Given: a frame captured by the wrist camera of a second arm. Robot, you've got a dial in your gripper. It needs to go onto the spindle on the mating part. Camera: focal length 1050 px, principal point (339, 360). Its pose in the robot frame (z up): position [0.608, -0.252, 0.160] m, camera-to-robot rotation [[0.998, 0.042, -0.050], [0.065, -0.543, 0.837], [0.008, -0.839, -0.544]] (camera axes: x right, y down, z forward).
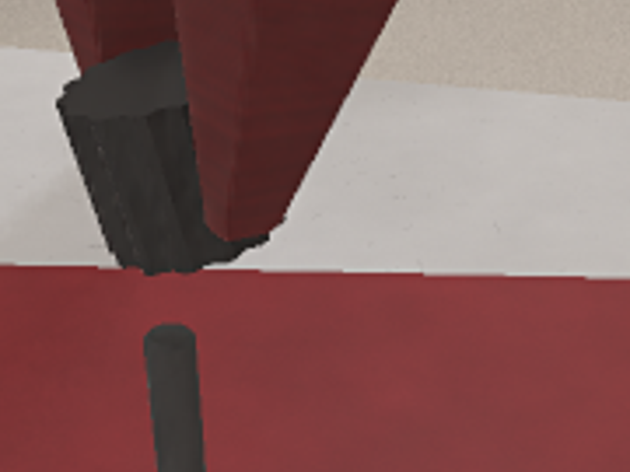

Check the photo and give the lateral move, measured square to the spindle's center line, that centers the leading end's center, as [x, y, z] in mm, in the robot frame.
[-3.6, -2.4, 0.0]
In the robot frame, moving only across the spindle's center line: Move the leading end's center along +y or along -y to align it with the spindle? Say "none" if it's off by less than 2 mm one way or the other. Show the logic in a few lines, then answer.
Move right ≈ -4.1 mm, along [0.97, 0.23, 0.00]
Move farther from the camera ≈ -1.6 mm, along [-0.23, 0.97, 0.00]
y: -4.1 × 0.23 + -1.6 × 0.97 = -2.5 mm
=> -y
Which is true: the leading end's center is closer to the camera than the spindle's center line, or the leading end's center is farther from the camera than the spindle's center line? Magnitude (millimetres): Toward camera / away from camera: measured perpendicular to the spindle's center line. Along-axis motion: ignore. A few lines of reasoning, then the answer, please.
Leading end at (198, 225), spindle at (168, 333)
Gap along the axis ≈ 11.9 mm
Pushed straight on, it lands at (205, 323)
Its miss has a component of 7.3 px farther from the camera
Scale that way ≈ 4.66 px/mm
Offset = 7.3 / 4.66 = 1.6 mm
=> farther, 1.6 mm
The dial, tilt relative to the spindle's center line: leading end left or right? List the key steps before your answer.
Leading end at (198, 225)
10 mm back along its center line: (172, 138)
If it were straight, that would be at (191, 134)
The difference has a component of 19.7 px left
At about 10.13 px/mm, that's 19.7 / 10.13 = 1.9 mm
Its top leans asin(1.9 / 10) = 11° that way, so its leading end points right
=> right
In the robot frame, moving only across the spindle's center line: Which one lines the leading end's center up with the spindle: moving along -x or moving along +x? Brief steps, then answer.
Move right ≈ -4.1 mm, along [0.97, 0.23, 0.00]
Move farther from the camera ≈ -1.6 mm, along [-0.23, 0.97, 0.00]
x: -4.1 × 0.97 + -1.6 × -0.23 = -3.6 mm
=> -x
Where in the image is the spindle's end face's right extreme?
(189, 331)
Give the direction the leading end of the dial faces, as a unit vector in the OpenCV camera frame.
[0.18, 0.79, 0.59]
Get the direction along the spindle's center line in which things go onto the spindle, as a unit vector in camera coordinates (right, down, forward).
[-0.01, 0.84, 0.54]
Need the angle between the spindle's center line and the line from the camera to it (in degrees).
59 degrees
